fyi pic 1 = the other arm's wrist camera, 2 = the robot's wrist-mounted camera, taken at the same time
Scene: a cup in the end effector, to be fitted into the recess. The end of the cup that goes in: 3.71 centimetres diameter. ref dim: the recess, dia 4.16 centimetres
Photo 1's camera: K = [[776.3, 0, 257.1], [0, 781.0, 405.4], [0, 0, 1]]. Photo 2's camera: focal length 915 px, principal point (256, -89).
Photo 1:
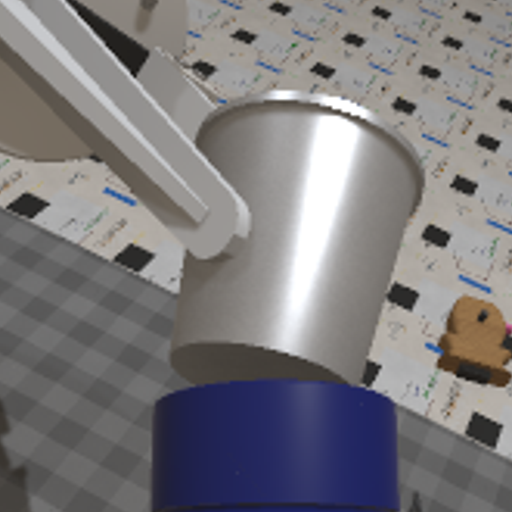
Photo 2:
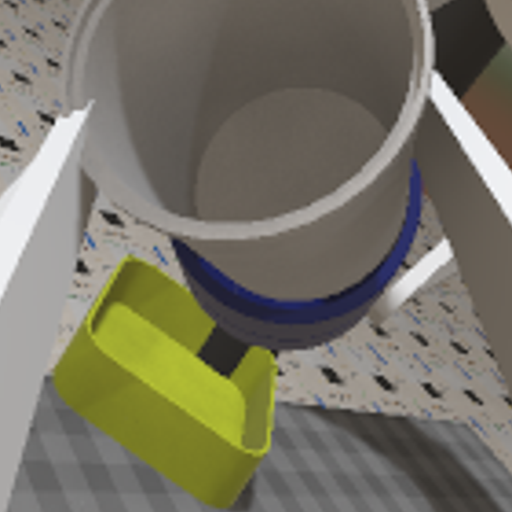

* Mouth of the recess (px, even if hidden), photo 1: (274, 408)
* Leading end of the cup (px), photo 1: (261, 381)
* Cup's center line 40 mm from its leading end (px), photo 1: (301, 202)
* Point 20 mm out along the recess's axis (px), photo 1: (273, 308)
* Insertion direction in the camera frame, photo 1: [0.00, 0.98, -0.21]
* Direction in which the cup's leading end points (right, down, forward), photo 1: [-0.21, 0.94, -0.28]
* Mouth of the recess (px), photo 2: (290, 180)
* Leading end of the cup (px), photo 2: (298, 185)
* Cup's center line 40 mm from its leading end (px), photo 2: (251, 74)
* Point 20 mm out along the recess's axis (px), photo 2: (294, 146)
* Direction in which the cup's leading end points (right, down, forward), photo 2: [0.19, 0.60, 0.78]
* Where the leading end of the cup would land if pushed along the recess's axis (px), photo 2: (296, 193)
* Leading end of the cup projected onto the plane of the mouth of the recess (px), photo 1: (261, 409)

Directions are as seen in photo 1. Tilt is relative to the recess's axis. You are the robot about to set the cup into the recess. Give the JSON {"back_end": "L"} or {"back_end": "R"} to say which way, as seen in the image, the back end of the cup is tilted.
{"back_end": "R"}

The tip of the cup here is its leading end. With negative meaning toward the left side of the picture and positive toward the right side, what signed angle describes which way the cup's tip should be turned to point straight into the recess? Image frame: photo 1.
+12°

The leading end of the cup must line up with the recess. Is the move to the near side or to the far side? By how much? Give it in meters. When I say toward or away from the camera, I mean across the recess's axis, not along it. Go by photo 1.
Near side, 0.001 m

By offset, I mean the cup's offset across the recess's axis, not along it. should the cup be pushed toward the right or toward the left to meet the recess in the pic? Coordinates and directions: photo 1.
toward the right

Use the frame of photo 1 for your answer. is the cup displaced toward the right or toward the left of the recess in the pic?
toward the left

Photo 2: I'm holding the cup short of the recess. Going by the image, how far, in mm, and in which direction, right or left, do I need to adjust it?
1 mm, left
